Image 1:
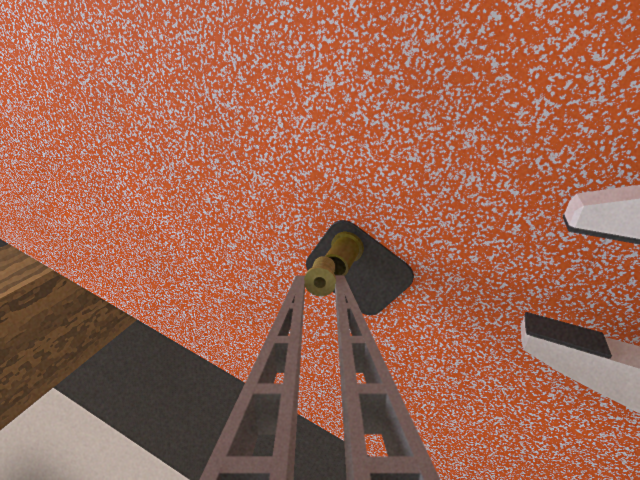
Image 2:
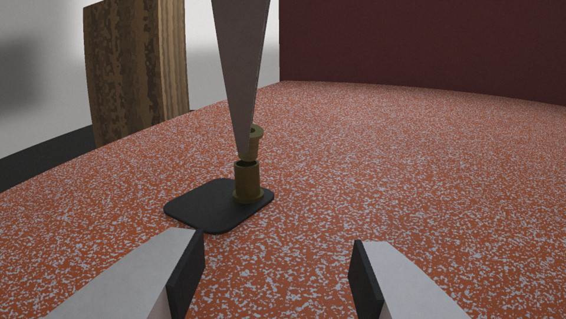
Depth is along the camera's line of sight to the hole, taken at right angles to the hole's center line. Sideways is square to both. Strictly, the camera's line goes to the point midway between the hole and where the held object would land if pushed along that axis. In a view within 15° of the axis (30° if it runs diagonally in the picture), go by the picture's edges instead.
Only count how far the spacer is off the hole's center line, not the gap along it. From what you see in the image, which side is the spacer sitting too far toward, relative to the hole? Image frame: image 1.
The left
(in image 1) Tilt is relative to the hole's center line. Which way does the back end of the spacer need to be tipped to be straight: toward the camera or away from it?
The back end needs to be tipped away from the camera.
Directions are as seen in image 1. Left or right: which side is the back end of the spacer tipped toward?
Right
